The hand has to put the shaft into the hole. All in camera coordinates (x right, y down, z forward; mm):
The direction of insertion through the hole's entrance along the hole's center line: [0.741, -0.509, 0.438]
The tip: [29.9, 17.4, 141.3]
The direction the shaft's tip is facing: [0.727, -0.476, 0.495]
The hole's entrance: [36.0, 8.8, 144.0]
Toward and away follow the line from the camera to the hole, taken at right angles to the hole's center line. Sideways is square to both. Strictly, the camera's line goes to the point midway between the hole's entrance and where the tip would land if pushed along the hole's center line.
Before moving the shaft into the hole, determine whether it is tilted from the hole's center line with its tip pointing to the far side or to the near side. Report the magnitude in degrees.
4° to the far side
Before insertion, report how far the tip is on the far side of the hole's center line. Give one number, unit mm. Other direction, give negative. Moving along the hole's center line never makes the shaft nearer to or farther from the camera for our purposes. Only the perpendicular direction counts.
3
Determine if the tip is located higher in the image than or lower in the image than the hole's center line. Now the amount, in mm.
3 mm lower
